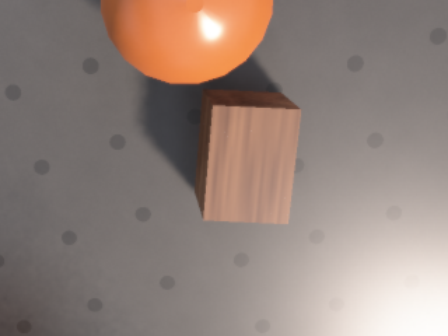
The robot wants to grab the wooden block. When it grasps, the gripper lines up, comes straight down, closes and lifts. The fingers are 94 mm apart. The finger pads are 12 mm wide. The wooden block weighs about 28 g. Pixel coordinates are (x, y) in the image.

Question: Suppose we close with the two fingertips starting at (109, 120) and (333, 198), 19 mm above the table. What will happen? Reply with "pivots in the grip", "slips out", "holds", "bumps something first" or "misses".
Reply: holds
